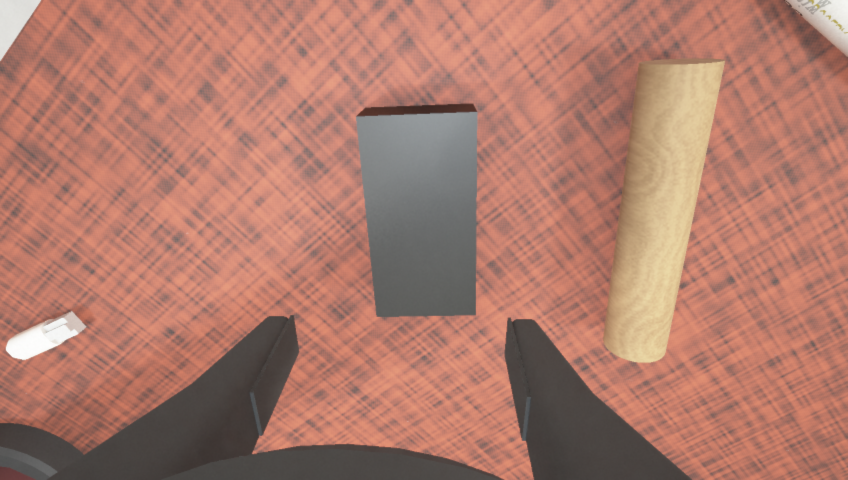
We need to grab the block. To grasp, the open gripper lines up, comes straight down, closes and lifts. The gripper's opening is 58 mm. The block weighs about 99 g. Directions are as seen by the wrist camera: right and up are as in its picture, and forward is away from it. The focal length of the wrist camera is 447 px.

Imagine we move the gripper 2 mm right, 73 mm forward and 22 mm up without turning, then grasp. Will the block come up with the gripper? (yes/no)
no

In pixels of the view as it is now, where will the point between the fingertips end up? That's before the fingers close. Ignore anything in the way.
[413, 249]

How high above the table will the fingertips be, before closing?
27 mm
